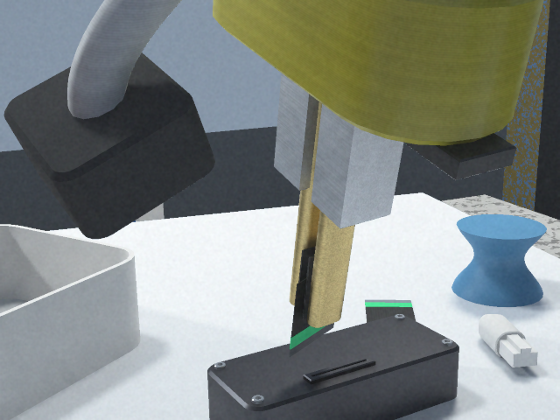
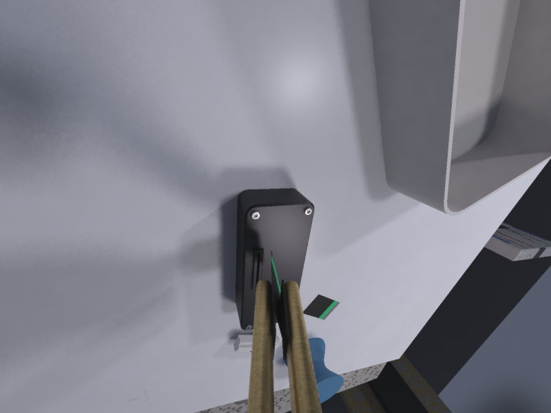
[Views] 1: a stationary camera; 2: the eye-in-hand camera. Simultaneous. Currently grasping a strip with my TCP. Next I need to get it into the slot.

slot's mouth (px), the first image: (340, 367)
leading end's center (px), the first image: (311, 341)
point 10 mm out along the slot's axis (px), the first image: (340, 344)
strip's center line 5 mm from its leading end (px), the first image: (312, 332)
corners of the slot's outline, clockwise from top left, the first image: (311, 375), (365, 359), (367, 360), (313, 376)
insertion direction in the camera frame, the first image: [0.02, 0.96, 0.28]
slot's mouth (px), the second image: (257, 271)
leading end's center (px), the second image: (275, 269)
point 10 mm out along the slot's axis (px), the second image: (262, 283)
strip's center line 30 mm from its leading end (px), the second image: (278, 314)
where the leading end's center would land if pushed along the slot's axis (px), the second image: (270, 258)
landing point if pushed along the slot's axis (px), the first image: (311, 365)
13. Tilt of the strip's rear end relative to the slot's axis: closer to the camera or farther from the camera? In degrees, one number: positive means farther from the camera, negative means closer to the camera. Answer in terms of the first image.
-17
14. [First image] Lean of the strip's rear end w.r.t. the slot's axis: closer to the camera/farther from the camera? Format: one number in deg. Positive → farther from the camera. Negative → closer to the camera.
-17
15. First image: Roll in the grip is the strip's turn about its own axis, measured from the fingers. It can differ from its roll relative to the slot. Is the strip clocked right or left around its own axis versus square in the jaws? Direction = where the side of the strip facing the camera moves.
right
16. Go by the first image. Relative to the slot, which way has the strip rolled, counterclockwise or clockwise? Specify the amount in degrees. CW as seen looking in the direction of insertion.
counterclockwise, 16°
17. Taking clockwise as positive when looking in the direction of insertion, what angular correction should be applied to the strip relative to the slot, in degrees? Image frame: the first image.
16°
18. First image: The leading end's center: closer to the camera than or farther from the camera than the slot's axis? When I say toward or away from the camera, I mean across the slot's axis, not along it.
farther
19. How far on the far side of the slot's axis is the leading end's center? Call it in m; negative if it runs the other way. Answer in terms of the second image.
-0.0051
